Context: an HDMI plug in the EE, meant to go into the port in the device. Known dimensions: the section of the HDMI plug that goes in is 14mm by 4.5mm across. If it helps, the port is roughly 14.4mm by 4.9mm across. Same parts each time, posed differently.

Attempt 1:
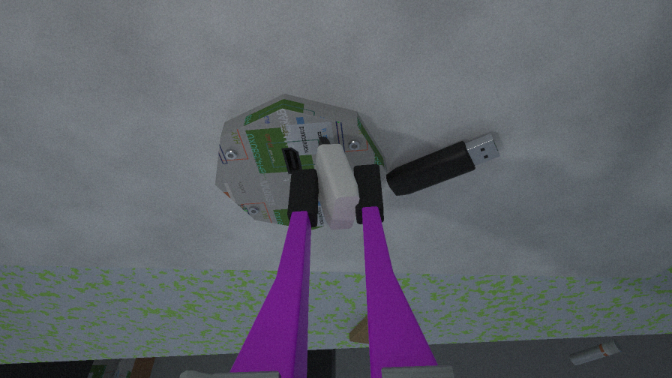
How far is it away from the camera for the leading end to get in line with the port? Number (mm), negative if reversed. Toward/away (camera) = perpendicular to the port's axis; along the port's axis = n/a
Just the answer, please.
9
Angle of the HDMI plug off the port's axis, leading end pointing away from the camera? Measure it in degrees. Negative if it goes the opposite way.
5.4
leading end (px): [322, 149]

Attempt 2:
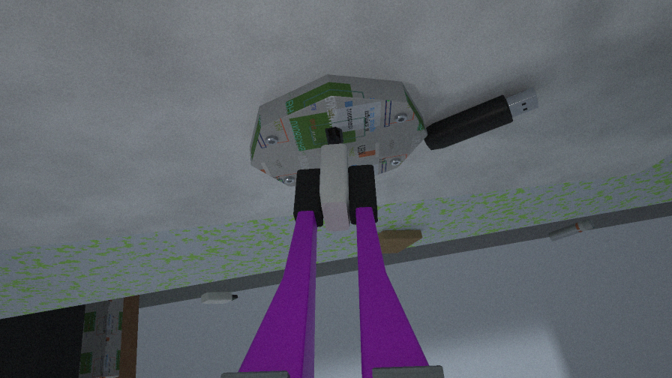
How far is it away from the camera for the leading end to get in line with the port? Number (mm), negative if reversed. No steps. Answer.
-2
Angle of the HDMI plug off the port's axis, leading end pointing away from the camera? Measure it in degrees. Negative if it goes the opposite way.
18.4
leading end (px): [335, 146]
